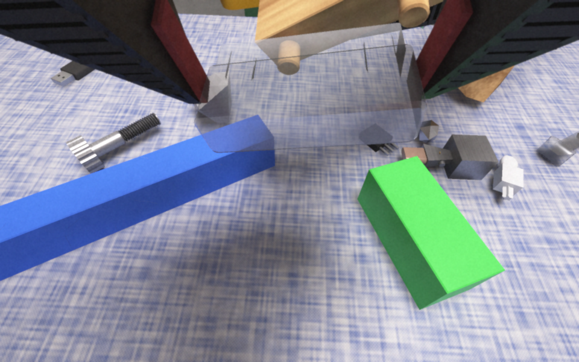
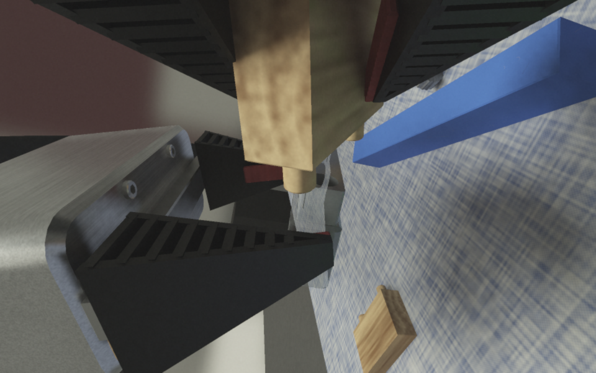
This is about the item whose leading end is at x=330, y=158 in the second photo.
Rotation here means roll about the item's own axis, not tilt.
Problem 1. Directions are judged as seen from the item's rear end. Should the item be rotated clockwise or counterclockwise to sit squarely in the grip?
Counterclockwise

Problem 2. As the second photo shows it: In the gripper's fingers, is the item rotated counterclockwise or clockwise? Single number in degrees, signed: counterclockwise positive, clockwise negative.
-23

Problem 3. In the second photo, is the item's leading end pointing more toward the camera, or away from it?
Away

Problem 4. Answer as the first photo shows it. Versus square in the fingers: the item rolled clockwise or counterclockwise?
Counterclockwise

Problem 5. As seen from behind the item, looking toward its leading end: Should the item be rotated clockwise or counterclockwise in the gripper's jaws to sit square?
Counterclockwise
